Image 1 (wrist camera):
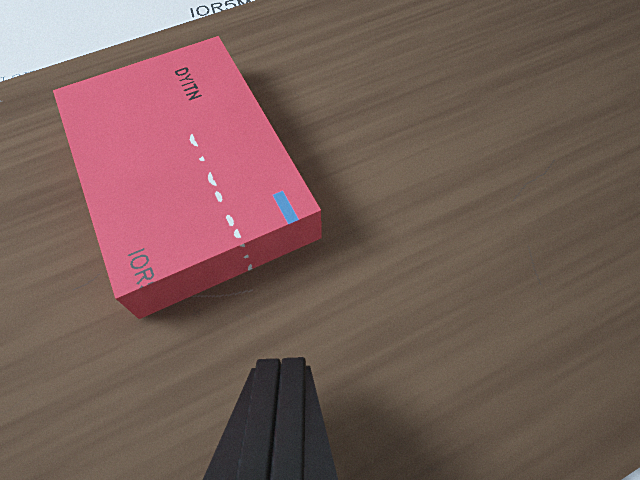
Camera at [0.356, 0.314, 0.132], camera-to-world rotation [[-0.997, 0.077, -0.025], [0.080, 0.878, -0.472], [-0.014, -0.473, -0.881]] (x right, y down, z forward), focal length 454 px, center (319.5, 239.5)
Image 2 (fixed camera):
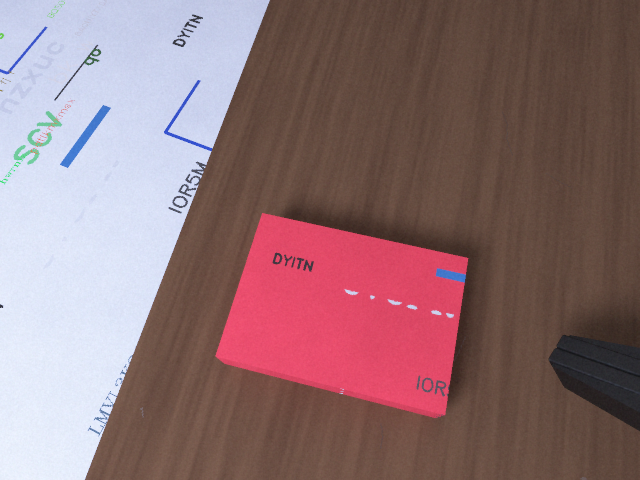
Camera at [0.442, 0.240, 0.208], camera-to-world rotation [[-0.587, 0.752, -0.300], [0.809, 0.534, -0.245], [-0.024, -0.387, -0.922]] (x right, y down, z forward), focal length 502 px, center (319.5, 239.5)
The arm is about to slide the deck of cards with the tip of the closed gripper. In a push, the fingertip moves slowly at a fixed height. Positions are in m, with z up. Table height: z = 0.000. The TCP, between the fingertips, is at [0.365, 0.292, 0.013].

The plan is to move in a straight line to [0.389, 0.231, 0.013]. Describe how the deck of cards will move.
It slides along with almost no turn.

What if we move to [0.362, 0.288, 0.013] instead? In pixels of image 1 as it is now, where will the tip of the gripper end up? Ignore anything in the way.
[295, 372]

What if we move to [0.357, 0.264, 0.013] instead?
[307, 282]
